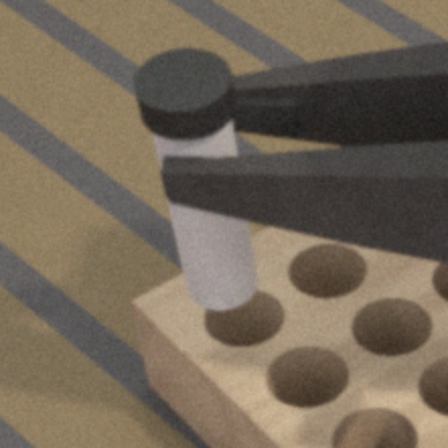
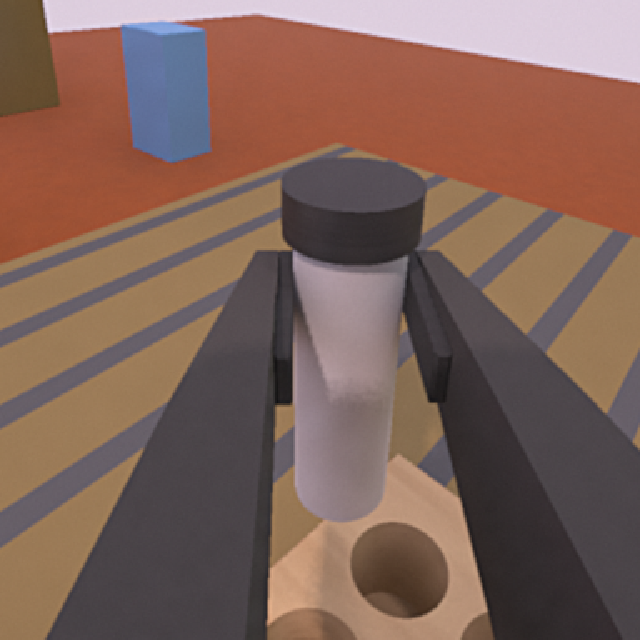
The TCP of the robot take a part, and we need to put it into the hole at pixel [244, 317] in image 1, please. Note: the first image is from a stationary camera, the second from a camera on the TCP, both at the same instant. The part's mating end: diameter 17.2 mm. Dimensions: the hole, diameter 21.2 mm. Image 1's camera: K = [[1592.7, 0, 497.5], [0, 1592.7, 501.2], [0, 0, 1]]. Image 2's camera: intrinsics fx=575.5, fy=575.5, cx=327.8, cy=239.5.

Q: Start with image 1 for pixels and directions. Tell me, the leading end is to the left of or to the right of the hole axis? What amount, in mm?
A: Left, 4 mm
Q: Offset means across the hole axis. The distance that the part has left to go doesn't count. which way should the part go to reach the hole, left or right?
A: right
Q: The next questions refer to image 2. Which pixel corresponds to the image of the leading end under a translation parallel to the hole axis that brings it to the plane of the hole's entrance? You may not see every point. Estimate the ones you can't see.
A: (332, 565)
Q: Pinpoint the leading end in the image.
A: (340, 485)
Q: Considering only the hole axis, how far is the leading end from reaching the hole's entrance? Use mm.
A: 25 mm
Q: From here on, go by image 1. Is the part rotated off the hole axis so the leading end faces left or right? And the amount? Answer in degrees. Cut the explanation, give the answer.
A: Right, 1 degree
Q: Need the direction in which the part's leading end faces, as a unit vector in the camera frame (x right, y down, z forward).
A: [0.00, 0.59, 0.81]
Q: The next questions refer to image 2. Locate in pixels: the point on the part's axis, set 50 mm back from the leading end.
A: (350, 258)
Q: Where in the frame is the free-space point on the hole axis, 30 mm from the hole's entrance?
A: (417, 469)
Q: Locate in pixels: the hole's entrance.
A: (399, 566)
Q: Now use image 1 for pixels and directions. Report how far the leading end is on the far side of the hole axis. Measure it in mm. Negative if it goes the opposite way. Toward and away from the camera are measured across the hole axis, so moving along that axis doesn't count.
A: -14
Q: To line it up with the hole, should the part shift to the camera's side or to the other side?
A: the other side
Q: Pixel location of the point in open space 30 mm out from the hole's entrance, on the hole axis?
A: (231, 230)
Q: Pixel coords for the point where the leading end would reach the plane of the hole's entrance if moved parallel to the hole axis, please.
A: (234, 357)
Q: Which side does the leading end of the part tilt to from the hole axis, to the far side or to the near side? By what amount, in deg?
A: Far side, 2 degrees
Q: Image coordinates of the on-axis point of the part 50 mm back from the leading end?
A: (191, 125)
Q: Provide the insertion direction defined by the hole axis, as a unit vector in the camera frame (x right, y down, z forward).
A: [-0.02, 0.62, 0.79]
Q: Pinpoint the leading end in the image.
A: (223, 286)
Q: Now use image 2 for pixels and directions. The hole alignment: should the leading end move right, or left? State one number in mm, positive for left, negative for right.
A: -14
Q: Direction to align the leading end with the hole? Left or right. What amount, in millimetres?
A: Right, 14 mm
